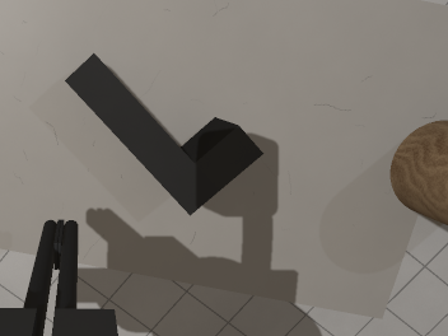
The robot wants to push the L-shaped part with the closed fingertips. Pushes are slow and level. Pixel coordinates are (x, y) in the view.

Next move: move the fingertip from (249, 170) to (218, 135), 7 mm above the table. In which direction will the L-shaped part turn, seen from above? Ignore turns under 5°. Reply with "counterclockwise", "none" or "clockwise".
counterclockwise
